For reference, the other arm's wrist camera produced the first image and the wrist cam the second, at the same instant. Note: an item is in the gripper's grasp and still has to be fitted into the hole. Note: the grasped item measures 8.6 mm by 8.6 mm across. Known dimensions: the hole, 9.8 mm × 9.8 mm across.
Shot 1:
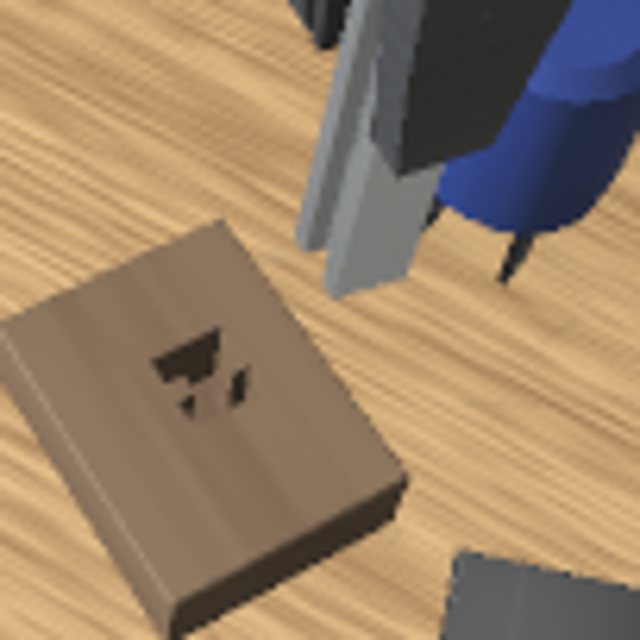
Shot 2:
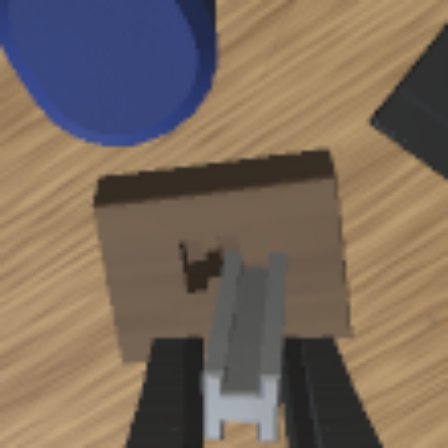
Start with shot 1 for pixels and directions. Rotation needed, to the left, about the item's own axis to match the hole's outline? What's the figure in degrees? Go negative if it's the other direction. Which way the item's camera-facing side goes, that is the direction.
-8

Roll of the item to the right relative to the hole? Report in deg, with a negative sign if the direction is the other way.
-8

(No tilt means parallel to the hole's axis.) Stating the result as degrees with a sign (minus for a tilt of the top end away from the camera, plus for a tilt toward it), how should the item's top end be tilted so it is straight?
+7°

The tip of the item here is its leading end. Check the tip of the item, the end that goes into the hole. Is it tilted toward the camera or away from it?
Toward the camera

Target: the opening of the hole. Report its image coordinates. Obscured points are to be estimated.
[208, 375]

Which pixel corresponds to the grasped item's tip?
[349, 260]

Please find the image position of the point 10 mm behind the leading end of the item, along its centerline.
[368, 193]

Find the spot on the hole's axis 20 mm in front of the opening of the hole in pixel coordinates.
[222, 280]

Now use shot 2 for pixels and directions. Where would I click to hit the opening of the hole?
[212, 264]

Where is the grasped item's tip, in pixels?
[255, 279]

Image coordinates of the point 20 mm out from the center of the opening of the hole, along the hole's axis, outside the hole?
[213, 323]

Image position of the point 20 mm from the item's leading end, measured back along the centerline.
[248, 338]

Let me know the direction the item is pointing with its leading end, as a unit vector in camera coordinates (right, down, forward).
[0.09, -0.15, 0.98]

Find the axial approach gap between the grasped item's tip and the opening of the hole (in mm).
26

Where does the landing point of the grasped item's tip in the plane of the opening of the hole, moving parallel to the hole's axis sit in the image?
[248, 204]

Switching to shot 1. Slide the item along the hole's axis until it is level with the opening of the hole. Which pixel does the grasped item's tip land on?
[316, 386]

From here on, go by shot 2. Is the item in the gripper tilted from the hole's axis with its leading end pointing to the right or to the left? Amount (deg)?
5 deg right

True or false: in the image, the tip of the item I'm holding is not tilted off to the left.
True
